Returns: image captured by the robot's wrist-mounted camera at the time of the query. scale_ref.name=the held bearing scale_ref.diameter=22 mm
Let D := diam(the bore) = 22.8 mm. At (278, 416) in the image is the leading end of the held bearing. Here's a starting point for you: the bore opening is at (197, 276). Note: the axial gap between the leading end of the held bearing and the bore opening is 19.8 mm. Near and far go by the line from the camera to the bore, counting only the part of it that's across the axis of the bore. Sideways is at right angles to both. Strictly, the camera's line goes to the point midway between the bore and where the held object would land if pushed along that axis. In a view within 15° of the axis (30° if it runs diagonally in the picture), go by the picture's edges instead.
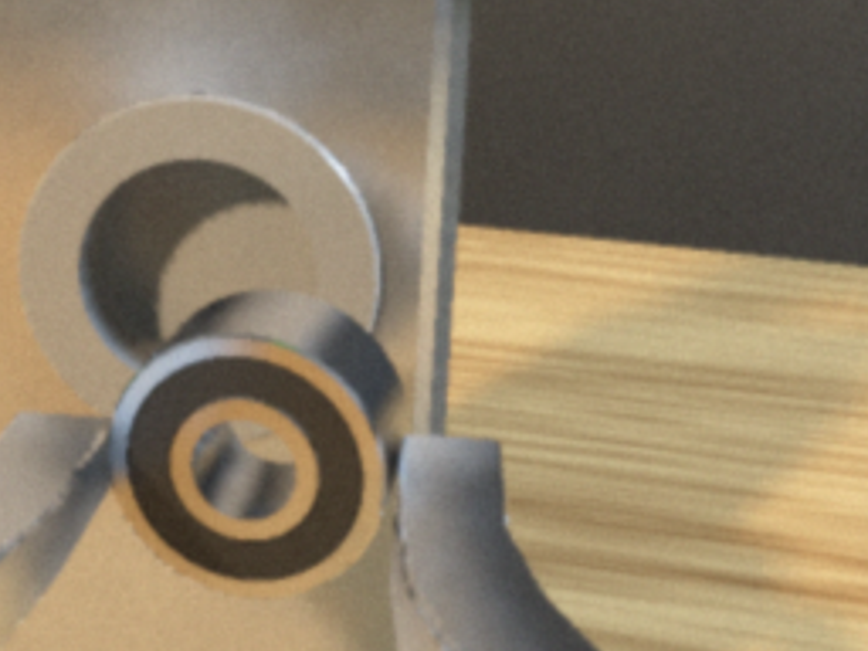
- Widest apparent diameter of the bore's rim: 242 px
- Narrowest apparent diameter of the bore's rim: 228 px
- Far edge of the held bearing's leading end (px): (230, 522)
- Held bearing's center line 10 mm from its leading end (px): (244, 469)
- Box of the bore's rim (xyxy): [79, 158, 317, 390]
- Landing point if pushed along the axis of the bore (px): (302, 339)
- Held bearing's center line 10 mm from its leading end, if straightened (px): (262, 464)
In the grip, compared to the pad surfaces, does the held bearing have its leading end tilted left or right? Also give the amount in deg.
Right, 8°
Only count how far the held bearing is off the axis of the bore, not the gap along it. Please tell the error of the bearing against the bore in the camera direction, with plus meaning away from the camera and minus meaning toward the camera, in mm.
+1.5 mm
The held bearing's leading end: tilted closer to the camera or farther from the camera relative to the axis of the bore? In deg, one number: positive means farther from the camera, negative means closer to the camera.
-5
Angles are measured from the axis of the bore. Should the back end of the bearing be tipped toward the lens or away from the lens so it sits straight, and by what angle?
Toward the lens, 5°
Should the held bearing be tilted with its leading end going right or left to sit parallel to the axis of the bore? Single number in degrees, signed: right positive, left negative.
-6
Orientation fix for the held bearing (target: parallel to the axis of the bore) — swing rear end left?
No
